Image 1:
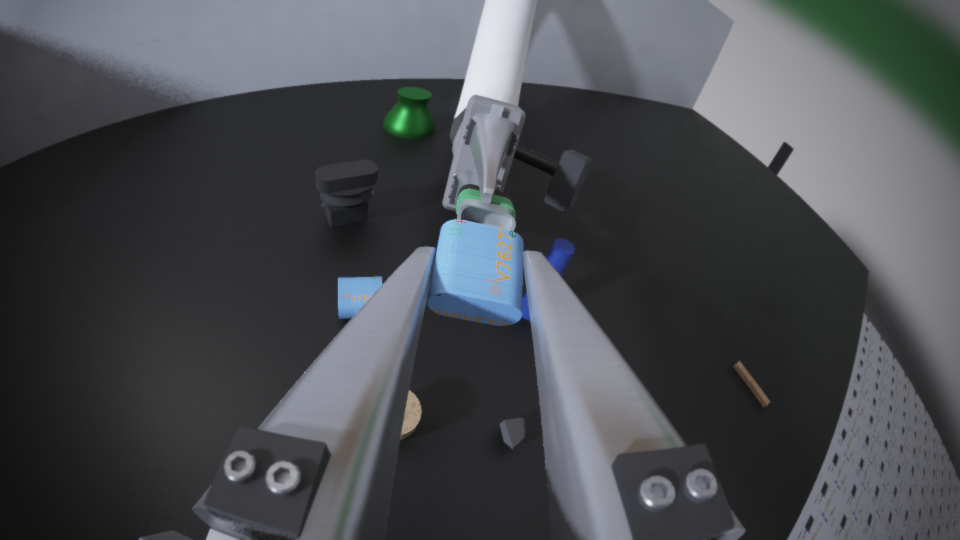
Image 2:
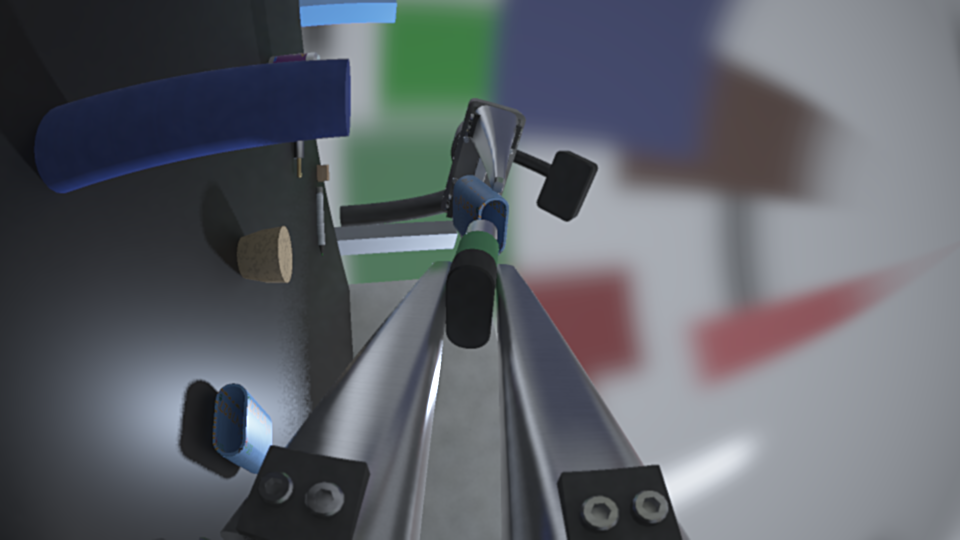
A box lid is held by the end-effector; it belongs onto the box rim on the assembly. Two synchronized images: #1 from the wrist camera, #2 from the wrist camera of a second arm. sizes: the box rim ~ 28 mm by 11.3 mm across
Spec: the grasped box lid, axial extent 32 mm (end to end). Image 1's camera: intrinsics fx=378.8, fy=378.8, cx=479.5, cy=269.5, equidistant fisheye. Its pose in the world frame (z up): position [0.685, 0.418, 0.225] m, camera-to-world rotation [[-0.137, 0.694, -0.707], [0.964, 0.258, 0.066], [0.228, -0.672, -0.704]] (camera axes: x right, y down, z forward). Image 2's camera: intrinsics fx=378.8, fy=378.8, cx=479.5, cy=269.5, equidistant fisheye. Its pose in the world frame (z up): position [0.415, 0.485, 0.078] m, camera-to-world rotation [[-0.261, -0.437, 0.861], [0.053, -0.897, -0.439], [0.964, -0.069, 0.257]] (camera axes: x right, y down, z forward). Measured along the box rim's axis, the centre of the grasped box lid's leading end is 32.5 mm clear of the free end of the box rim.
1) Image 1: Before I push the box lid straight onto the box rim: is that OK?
Not yet. Swing the box lid's rear end 7° to the right and 29° toward the viewer, pivoting on its leading end. Move the box lid 2 mm to the right and 4 mm away from the viewer. Then push it straight on.
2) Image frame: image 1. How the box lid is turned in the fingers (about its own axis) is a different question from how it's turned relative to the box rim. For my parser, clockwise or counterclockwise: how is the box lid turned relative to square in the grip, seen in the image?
clockwise
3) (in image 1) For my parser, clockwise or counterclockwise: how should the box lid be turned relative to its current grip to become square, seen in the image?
counterclockwise
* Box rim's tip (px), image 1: [486, 220]
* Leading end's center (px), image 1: [482, 237]
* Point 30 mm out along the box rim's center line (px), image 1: [488, 243]
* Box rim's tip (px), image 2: [480, 253]
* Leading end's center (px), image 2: [492, 229]
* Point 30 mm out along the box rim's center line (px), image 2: [486, 224]
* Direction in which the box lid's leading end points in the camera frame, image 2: [0.40, 0.50, -0.76]
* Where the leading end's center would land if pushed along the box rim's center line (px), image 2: [487, 262]
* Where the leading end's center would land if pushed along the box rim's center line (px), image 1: [480, 213]
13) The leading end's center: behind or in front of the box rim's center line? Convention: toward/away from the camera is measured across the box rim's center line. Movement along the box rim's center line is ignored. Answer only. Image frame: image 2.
Behind
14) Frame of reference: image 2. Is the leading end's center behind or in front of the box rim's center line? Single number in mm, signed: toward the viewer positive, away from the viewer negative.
-3
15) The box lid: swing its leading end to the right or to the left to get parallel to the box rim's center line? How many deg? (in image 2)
29° left
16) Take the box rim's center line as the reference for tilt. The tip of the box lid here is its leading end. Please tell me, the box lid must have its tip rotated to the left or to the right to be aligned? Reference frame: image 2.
To the left.
